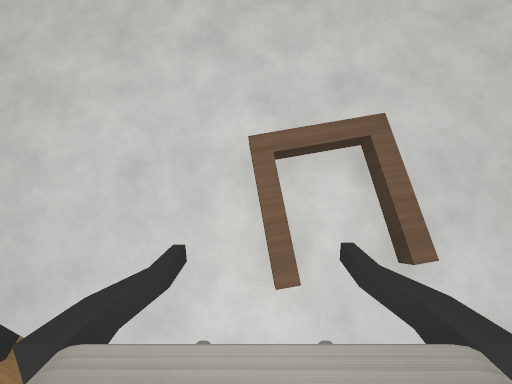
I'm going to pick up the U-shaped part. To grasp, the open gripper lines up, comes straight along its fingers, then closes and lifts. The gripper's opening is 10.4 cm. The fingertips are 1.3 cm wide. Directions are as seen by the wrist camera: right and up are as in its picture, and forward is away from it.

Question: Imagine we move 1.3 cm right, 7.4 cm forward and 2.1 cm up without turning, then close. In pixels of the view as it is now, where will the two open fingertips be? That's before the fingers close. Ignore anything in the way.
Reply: [222, 211] and [323, 210]

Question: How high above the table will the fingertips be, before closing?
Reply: 1.1 cm

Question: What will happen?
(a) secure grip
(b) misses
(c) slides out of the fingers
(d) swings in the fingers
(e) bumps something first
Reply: a
